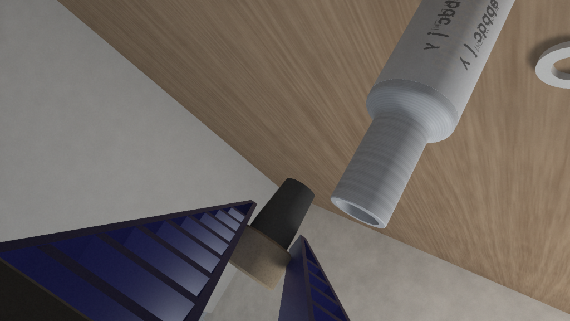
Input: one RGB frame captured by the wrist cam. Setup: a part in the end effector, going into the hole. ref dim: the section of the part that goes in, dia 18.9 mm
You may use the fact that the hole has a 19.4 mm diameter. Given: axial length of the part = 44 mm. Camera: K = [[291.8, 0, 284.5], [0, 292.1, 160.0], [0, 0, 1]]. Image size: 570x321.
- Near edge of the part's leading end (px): x=301, y=182
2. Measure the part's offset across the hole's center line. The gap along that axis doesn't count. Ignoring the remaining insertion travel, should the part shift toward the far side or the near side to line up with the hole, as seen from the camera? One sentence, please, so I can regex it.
It should shift toward the near side.
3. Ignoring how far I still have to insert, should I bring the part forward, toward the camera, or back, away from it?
I should bring it forward.
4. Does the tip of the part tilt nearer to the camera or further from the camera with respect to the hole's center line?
Further
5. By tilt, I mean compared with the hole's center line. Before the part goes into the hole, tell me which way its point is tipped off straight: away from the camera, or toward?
Away
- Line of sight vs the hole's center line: 78.1°
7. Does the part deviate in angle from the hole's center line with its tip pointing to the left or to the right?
Right
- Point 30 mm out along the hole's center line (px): x=322, y=278
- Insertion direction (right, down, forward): [0.51, -0.83, 0.24]
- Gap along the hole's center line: 1.1 mm
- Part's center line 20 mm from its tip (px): x=276, y=224
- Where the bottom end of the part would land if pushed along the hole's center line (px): x=301, y=186
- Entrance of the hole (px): x=356, y=212
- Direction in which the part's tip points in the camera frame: [0.54, -0.77, 0.35]
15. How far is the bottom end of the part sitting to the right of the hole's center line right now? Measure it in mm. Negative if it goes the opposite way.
-26.5
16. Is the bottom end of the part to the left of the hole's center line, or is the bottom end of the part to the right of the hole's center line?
Left
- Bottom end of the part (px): x=300, y=188
